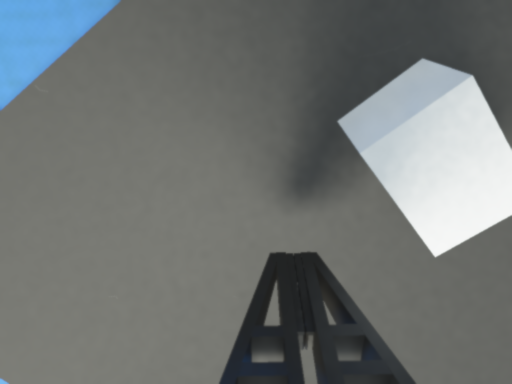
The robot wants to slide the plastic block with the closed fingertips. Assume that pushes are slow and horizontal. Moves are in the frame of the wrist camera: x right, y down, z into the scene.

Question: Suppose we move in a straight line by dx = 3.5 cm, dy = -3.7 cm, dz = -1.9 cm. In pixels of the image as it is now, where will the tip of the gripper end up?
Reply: [450, 118]

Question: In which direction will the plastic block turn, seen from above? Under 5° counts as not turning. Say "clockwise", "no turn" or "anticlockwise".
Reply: clockwise
